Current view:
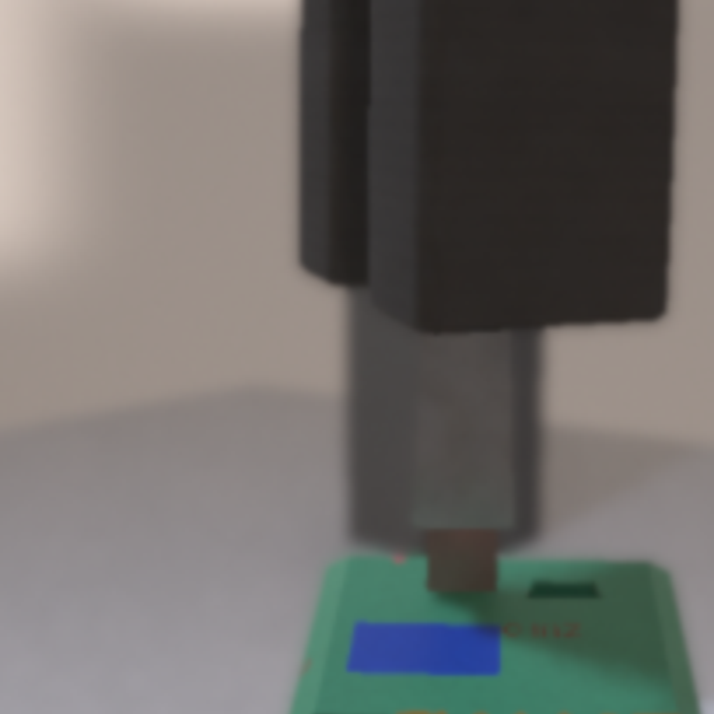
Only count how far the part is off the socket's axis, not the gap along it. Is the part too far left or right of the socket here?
left
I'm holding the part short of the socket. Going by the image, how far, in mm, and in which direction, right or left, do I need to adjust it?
6.9 mm, right
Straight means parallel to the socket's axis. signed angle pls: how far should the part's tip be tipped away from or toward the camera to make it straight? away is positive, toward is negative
+8°
